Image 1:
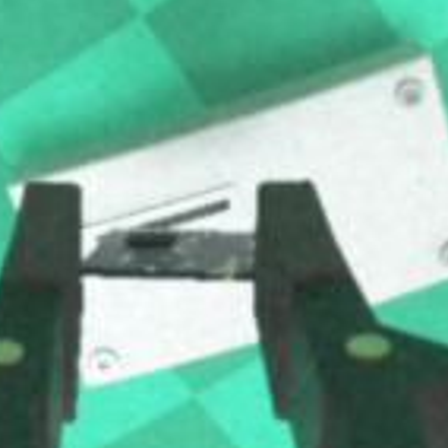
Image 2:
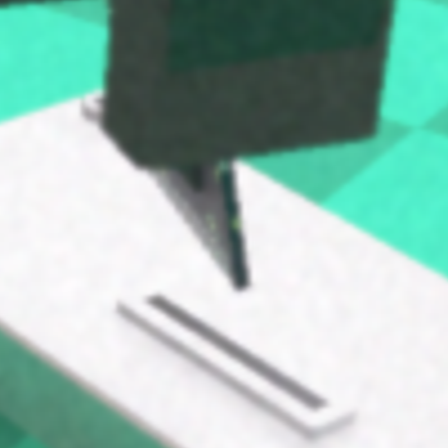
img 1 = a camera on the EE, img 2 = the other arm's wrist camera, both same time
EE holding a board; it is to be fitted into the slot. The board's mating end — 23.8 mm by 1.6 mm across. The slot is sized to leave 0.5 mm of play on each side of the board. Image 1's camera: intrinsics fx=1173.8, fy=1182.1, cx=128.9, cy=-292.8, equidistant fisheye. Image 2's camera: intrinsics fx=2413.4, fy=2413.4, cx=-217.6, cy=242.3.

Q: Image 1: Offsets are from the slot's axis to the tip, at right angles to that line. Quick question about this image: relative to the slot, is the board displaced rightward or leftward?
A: It's displaced rightward.

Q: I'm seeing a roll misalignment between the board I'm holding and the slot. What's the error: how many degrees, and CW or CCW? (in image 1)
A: 17.7° CW

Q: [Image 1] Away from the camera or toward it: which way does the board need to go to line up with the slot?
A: away

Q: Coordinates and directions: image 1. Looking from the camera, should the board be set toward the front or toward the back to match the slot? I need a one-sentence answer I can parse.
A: It should be set toward the back.

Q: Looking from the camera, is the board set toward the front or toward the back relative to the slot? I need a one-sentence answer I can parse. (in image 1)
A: It is set toward the front.

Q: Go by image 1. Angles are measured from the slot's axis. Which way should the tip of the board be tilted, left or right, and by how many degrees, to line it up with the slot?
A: Left, 5.3 degrees

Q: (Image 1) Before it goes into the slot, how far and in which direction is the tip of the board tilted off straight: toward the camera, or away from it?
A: 16.6° away from the camera

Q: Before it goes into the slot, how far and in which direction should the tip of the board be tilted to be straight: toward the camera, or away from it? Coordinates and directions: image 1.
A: 16.6° toward the camera

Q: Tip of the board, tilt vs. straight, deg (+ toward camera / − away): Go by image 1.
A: -16.6°
